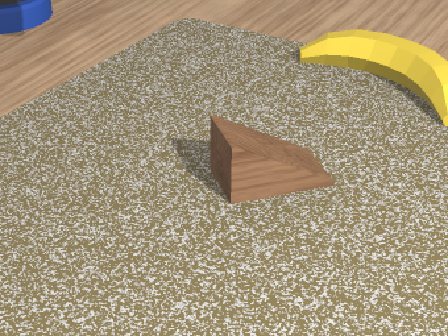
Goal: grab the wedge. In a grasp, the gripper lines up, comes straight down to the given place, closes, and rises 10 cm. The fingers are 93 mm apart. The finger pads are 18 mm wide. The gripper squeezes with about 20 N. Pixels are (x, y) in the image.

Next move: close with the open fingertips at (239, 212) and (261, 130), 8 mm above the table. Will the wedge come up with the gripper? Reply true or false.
true
